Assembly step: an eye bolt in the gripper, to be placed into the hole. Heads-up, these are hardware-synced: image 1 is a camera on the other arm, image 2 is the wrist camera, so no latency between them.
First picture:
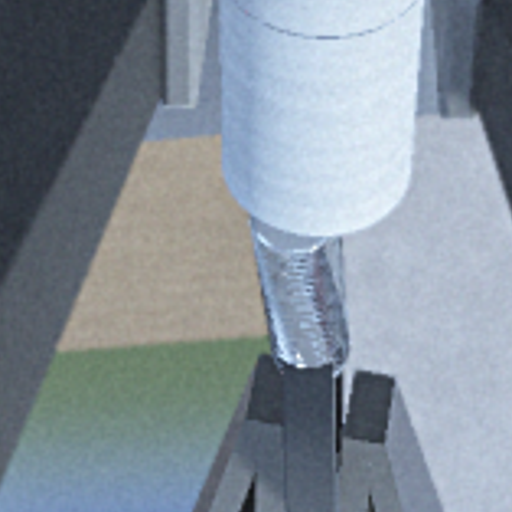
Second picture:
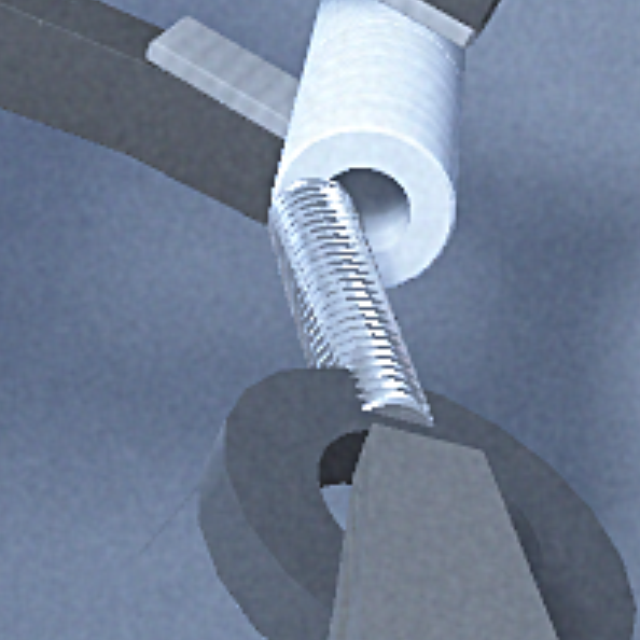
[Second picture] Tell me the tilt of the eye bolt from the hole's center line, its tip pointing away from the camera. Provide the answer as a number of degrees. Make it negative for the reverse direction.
-1
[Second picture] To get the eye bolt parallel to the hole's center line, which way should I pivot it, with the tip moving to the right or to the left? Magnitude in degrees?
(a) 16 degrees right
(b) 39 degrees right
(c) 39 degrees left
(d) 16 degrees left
a
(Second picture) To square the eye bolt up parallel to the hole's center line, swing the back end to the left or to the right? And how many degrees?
16 degrees left
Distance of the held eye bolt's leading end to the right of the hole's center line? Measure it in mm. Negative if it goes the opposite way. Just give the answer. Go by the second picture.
-4.6
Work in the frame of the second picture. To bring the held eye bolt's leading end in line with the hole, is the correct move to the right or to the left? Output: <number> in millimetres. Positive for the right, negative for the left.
+4.6
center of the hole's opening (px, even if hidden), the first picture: [315, 163]
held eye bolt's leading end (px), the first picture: [293, 210]
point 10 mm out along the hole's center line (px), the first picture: [313, 240]
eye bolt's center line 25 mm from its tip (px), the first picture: [307, 322]
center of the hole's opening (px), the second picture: [363, 210]
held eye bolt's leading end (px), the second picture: [310, 214]
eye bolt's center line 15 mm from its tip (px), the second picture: [342, 313]
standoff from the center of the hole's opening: 1.2 mm
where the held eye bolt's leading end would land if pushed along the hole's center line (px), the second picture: [311, 207]
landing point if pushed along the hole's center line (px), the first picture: [293, 200]
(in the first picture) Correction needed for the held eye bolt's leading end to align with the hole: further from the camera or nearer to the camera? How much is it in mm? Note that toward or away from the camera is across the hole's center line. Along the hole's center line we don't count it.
4.2 mm further
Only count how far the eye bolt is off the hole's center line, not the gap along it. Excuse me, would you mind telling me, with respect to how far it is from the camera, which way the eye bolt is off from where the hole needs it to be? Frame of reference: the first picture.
Too near the camera
